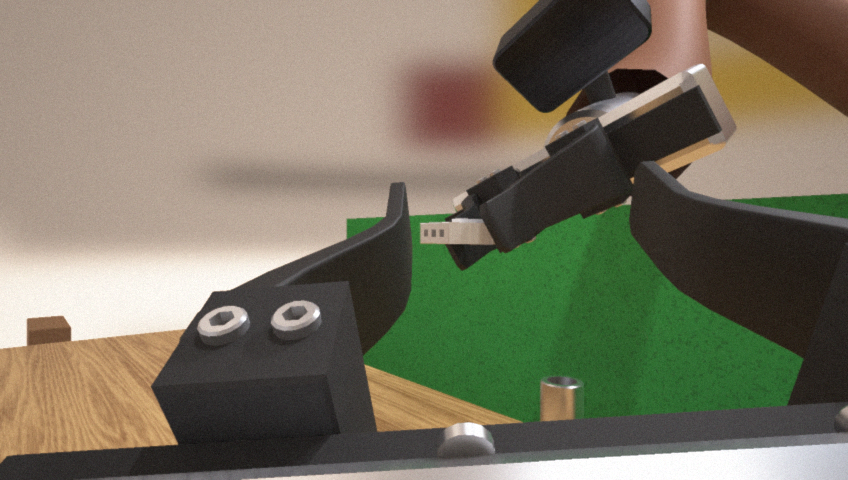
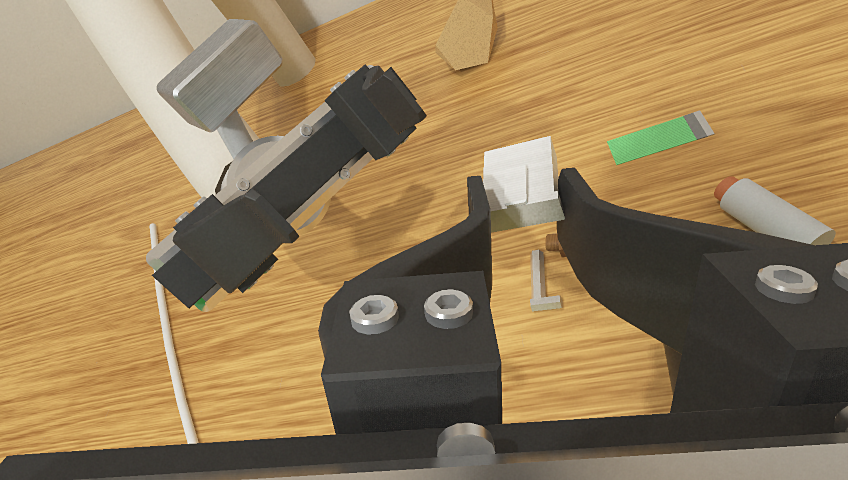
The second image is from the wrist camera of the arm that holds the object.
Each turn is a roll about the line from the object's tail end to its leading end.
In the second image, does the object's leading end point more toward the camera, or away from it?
Away
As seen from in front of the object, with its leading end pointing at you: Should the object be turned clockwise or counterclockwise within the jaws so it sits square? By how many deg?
20° counterclockwise
